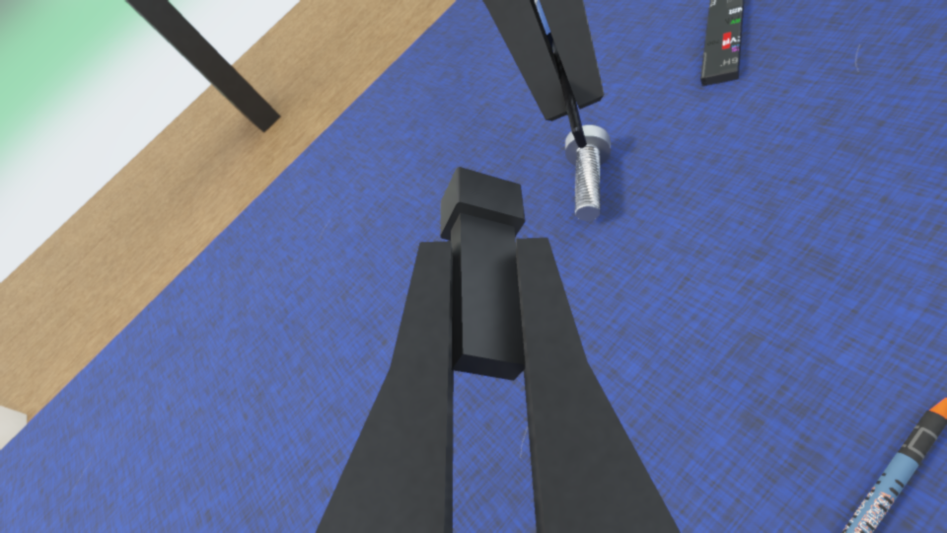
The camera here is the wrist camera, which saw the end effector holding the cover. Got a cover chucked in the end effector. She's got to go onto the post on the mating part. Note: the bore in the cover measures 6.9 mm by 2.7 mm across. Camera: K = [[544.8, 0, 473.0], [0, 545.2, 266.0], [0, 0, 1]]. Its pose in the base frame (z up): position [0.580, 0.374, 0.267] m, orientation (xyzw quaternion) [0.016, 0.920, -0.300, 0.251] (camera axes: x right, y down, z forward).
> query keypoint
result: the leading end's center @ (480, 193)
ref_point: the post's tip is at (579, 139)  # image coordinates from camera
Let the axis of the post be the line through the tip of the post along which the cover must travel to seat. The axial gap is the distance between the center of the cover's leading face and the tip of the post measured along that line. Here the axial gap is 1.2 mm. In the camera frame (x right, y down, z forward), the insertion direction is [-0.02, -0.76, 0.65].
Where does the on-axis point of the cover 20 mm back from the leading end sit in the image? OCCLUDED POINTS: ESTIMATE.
(483, 252)
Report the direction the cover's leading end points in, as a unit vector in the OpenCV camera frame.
[-0.03, -0.77, 0.64]
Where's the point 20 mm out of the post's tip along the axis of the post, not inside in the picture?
(593, 197)
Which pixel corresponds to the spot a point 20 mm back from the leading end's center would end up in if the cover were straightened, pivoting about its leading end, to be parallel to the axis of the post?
(482, 252)
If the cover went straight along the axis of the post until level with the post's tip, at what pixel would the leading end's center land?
(480, 190)
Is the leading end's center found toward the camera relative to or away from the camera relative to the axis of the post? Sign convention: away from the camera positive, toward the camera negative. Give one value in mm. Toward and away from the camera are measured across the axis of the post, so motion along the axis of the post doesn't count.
11
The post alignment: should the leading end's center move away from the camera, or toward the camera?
Toward
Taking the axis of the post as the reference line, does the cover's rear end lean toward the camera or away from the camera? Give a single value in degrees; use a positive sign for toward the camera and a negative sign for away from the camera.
-1
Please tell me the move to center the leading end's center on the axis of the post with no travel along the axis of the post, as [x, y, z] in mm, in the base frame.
[-27.0, -4.9, 2.5]
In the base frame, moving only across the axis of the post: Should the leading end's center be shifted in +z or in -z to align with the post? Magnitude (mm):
3 mm +z
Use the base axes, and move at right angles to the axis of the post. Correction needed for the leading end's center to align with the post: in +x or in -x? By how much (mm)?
27 mm -x
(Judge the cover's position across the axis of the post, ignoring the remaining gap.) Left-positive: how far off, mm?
25 mm
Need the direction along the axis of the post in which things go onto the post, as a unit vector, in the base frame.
[0.17, -0.98, -0.03]
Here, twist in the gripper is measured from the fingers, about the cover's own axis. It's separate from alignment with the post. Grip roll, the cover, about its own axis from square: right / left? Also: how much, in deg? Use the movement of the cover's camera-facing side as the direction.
24° right
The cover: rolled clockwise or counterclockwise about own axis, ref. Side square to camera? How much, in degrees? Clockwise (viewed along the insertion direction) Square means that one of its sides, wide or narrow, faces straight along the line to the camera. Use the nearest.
24° clockwise
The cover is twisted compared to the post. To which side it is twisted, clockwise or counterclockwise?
Counterclockwise
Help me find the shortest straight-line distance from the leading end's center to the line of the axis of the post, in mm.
28
